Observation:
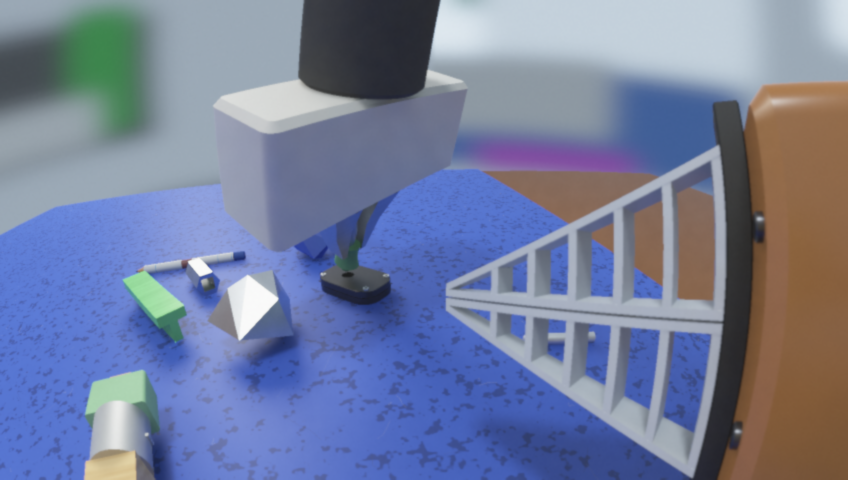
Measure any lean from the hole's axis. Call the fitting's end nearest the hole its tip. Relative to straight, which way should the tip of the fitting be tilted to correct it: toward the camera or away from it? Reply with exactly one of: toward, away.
toward
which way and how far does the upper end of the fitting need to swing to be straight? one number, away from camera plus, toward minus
+18°
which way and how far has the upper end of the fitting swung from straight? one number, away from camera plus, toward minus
-18°
